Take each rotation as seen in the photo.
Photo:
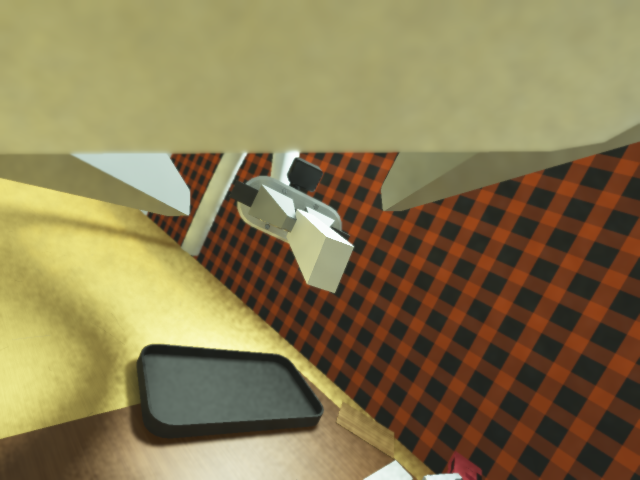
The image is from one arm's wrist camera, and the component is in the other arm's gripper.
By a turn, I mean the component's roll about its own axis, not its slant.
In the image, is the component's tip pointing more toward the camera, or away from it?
Toward
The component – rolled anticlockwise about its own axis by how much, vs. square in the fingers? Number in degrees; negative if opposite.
+5.2
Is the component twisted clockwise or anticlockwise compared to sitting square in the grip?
Anticlockwise
